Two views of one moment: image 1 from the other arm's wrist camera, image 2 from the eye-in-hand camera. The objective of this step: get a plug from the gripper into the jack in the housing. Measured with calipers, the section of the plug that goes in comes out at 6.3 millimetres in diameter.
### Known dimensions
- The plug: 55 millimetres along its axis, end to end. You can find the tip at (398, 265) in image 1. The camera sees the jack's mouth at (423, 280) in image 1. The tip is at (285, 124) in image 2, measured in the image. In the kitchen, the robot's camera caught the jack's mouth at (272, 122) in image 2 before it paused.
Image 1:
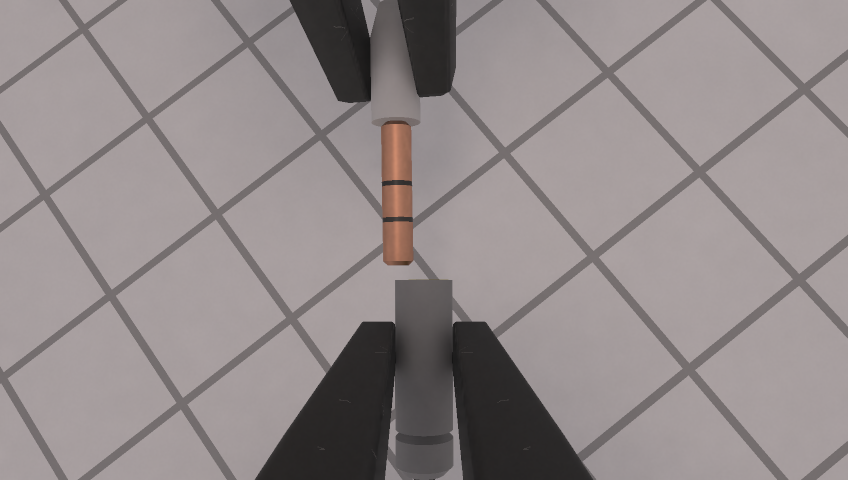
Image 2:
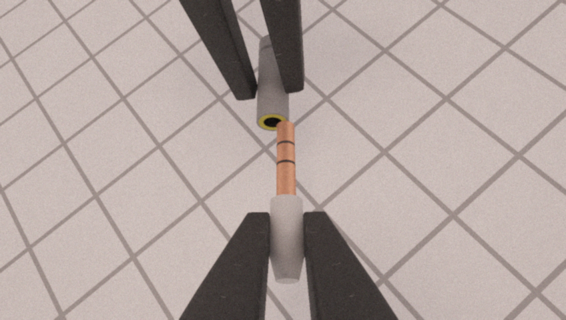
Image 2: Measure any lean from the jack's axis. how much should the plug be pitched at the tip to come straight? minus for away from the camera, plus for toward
+2.5°
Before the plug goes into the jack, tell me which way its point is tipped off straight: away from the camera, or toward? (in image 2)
Away
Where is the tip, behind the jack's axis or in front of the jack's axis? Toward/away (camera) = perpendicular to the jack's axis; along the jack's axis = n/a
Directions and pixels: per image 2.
in front
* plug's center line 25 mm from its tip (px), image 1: (396, 146)
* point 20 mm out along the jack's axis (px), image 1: (423, 186)
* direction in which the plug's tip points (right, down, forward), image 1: [0.02, 1.00, -0.02]
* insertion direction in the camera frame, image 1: [0.00, 1.00, -0.06]
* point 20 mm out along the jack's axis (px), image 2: (272, 171)
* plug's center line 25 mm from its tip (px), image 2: (286, 187)
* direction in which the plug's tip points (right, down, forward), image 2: [-0.01, -0.86, 0.51]
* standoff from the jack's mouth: 3.1 mm
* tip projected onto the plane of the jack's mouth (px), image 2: (285, 116)
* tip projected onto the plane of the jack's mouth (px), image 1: (398, 280)
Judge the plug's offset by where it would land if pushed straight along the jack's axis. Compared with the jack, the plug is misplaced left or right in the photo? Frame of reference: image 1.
Left
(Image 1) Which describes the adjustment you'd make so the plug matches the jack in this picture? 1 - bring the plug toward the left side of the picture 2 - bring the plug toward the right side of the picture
2
